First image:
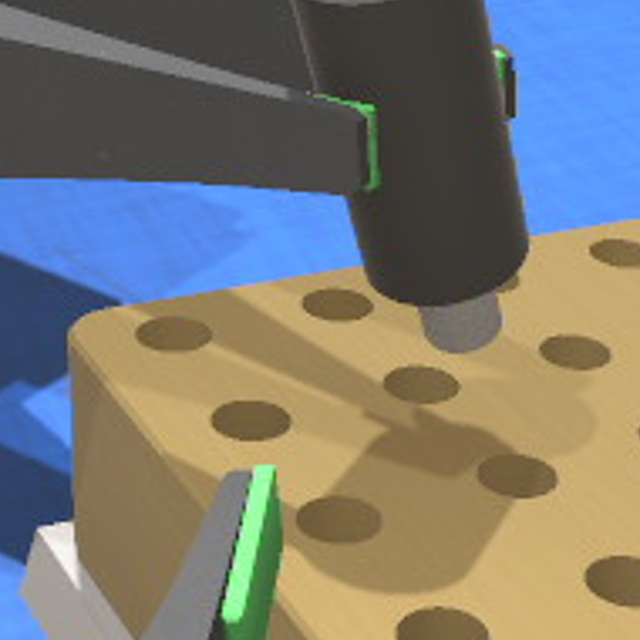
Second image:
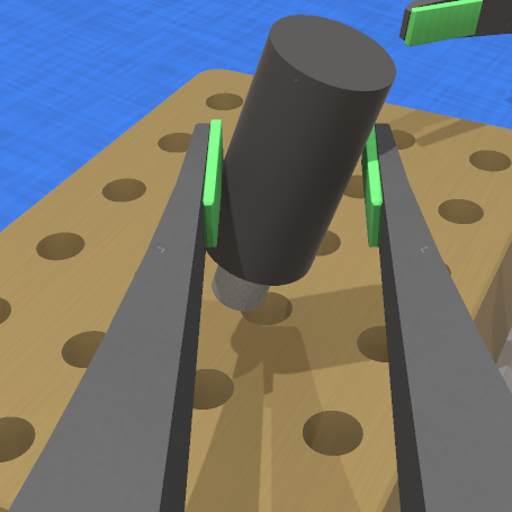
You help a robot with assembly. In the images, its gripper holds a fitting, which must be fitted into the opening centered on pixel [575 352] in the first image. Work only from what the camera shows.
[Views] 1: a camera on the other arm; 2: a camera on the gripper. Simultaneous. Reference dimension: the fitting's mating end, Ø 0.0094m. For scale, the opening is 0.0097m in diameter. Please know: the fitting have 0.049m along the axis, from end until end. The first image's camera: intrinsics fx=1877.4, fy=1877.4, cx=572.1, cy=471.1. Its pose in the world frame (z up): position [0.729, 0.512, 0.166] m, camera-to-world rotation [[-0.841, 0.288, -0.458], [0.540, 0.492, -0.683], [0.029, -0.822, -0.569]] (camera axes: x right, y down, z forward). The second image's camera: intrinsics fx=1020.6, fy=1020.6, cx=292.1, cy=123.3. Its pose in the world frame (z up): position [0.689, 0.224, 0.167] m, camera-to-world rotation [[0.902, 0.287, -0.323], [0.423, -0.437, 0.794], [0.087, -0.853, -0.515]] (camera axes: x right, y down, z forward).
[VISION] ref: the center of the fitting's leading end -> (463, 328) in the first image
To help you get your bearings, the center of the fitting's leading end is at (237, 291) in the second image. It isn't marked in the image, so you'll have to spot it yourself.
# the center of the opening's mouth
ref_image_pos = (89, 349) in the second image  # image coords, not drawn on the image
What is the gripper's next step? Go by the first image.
Tilt the fitting's tail end 13° right and 13° away from the camera, pivoting on its tip. Shift the fitting 14.1 mm right and 22.4 mm away from the camera. Then push it straight in.
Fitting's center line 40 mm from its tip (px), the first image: (396, 33)
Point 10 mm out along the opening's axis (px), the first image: (583, 284)
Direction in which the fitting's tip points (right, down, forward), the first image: [0.13, 0.71, 0.69]
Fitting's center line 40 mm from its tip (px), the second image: (313, 102)
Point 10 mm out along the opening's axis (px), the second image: (83, 304)
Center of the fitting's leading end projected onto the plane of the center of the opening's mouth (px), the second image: (239, 352)
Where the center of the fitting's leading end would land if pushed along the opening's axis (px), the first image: (455, 425)
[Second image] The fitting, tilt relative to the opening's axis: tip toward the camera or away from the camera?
Away
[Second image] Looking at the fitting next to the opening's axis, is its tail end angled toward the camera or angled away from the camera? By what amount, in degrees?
Toward, 8°
